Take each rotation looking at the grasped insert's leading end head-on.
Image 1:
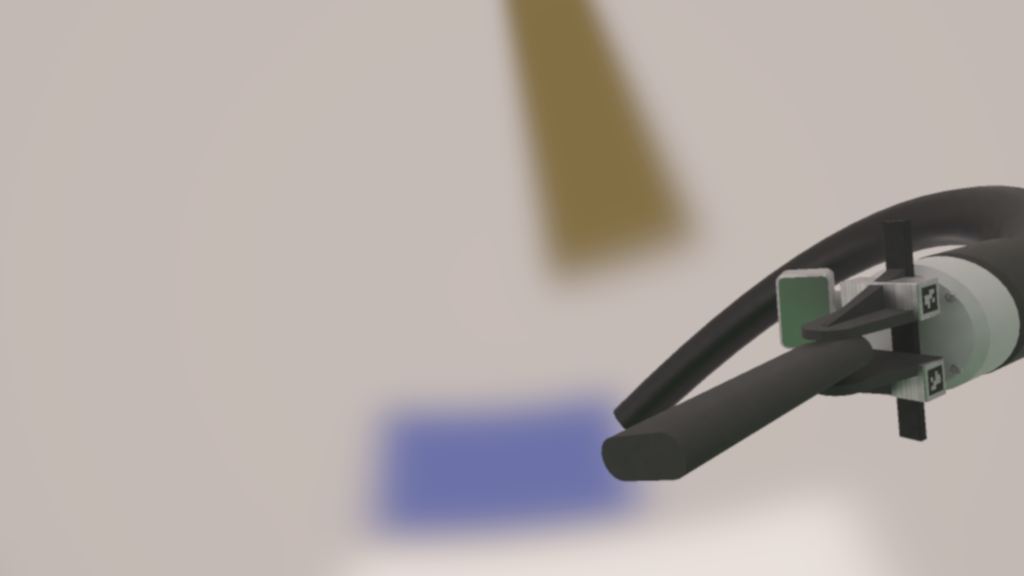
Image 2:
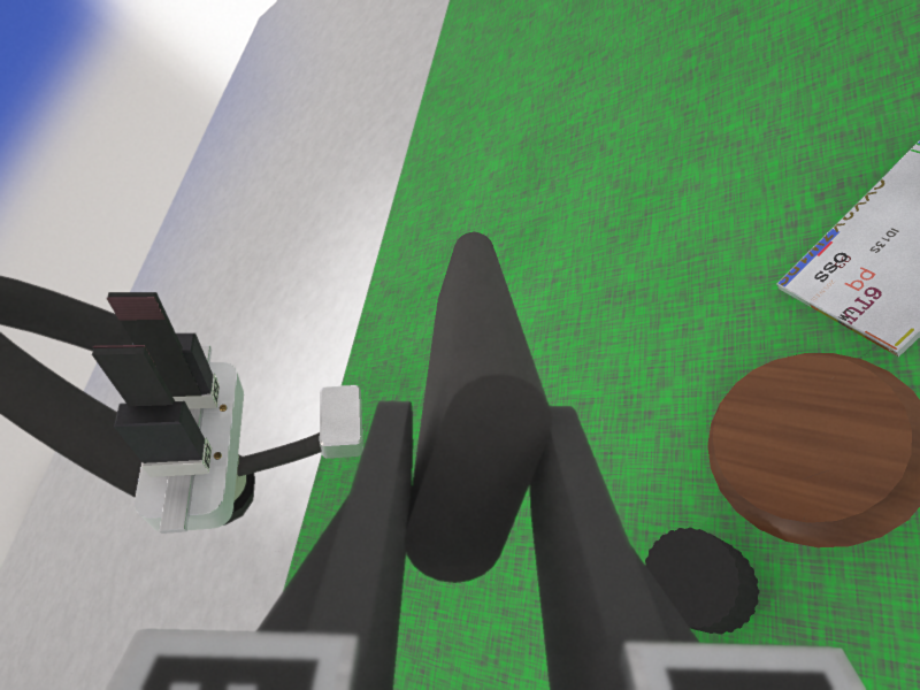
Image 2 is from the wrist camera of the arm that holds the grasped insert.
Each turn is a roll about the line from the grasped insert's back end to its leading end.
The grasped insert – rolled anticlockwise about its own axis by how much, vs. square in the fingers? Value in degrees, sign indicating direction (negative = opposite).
16
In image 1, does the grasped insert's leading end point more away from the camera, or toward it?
toward
